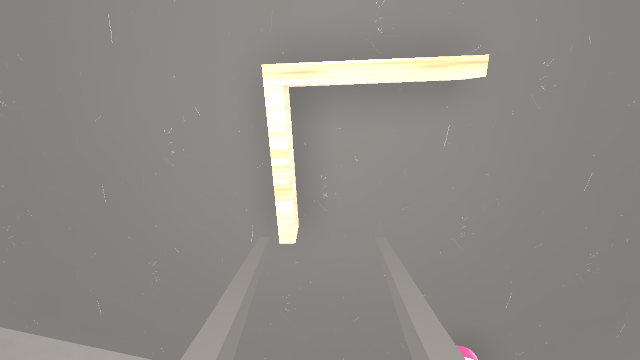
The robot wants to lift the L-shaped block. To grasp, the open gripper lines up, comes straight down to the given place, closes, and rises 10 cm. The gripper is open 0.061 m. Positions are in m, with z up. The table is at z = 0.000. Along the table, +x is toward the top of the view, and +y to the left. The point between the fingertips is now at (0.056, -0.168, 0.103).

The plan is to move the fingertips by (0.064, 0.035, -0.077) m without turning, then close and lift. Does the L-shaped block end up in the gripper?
Yes.

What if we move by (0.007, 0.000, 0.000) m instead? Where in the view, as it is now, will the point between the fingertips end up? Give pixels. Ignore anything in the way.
(322, 228)

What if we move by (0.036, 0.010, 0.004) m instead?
(303, 184)
